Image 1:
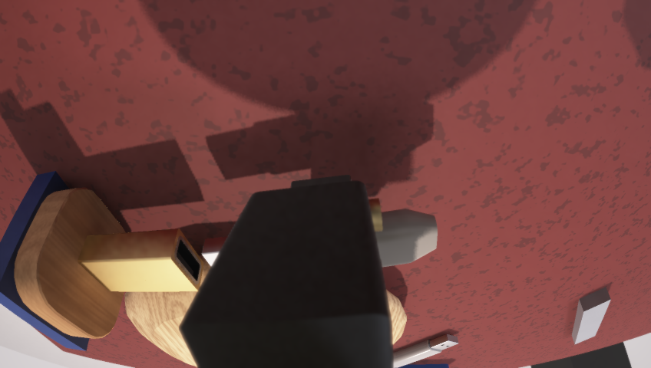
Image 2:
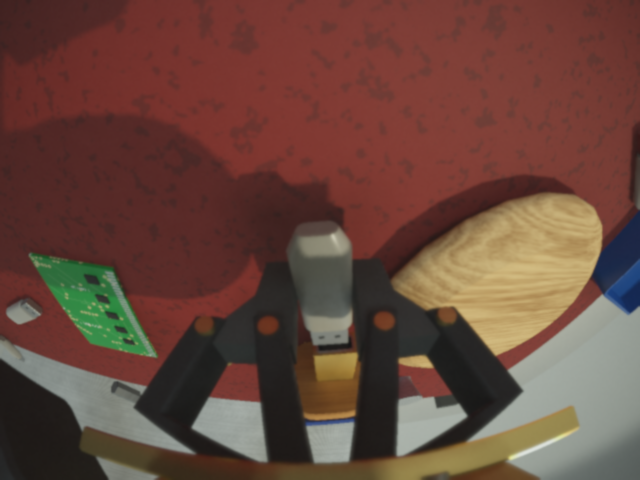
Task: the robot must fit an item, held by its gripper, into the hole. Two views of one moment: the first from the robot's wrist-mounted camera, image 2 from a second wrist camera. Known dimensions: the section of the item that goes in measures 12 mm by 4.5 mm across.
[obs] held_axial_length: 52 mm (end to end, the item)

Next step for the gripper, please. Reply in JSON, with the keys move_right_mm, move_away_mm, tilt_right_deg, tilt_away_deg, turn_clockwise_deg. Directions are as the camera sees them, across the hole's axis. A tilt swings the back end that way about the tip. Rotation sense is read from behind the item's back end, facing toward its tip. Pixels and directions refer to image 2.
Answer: {"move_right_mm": 1.7, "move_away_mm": 1.8, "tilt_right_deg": 3, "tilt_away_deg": 1, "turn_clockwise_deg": -2}

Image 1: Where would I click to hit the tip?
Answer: (213, 260)

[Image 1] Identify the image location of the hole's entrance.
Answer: (188, 261)

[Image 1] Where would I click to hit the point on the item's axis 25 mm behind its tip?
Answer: (315, 249)

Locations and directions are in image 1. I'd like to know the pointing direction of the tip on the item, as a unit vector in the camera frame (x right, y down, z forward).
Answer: [-0.98, 0.15, 0.12]

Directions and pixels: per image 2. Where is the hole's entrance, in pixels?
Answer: (335, 343)

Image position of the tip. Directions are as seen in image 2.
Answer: (330, 338)

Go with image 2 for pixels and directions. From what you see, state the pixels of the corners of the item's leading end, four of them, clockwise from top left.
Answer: (313, 334), (346, 331), (347, 342), (313, 345)

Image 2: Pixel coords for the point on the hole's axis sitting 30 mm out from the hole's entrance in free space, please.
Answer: (336, 299)

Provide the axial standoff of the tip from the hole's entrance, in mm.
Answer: 7.9

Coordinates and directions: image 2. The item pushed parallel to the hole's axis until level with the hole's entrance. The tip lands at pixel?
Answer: (330, 348)

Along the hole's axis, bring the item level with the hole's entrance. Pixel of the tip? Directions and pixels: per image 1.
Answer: (184, 262)
